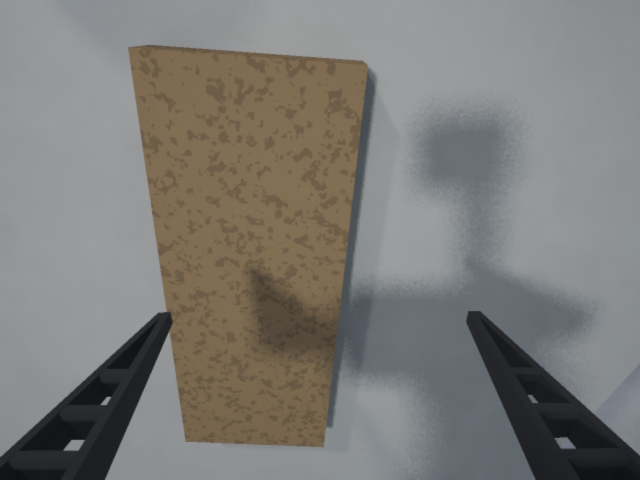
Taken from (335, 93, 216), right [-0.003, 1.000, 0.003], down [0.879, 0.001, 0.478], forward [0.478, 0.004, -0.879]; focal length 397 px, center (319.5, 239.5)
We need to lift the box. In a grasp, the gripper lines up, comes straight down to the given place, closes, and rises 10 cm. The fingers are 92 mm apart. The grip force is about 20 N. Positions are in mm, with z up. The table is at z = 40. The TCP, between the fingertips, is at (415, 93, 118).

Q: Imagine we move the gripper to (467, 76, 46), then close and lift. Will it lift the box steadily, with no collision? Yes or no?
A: No

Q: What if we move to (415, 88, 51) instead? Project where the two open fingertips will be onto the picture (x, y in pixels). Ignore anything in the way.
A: (209, 222) and (409, 222)

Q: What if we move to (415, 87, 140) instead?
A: (121, 369) and (470, 368)
